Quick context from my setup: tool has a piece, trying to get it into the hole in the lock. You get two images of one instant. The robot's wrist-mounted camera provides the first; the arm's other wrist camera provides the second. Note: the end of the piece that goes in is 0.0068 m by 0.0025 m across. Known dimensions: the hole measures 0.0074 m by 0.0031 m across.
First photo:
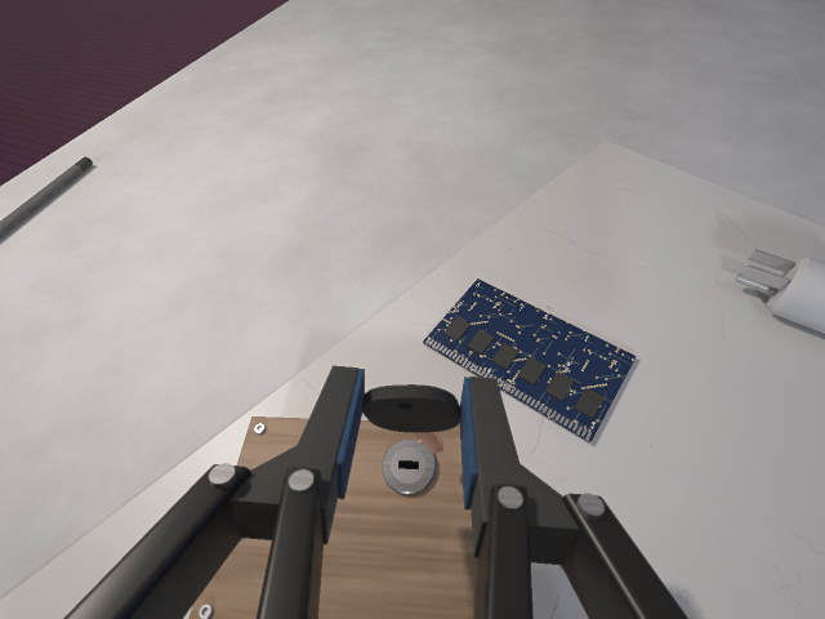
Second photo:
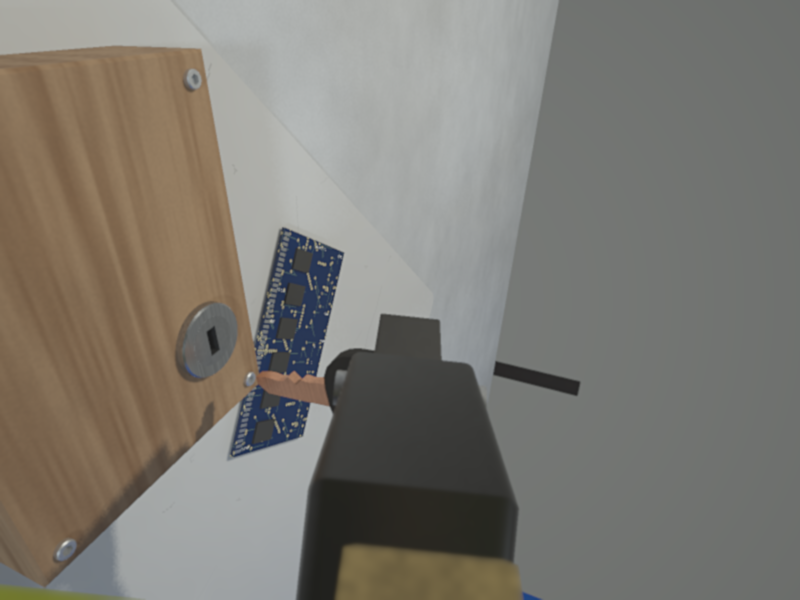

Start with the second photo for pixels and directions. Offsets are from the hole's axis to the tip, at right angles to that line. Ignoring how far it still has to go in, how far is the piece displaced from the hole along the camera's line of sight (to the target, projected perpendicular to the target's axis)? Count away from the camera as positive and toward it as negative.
+8 mm
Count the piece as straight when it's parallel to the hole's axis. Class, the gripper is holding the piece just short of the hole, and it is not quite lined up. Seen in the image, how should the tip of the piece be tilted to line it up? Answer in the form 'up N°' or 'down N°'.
up 3.9°
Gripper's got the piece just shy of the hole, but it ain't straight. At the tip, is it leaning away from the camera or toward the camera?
Away
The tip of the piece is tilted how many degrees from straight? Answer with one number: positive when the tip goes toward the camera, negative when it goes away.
-8.5°
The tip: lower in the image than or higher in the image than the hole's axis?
Lower
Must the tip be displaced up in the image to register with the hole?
Yes
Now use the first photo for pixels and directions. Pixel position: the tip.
[434, 449]
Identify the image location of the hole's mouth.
[408, 464]
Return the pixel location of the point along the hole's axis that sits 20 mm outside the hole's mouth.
[403, 444]
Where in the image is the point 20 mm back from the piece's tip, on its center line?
[422, 429]
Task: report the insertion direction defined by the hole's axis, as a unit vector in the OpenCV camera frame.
[0.07, 0.61, 0.79]
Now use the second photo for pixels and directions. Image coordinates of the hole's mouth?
[213, 340]
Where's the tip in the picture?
[259, 377]
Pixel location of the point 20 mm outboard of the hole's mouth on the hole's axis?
[280, 359]
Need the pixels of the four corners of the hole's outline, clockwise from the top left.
[206, 331], [214, 325], [219, 349], [211, 356]
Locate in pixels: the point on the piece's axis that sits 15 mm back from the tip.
[306, 387]
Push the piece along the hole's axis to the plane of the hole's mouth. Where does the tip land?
[225, 367]
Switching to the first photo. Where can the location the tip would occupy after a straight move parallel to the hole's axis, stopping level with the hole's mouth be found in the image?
[435, 460]
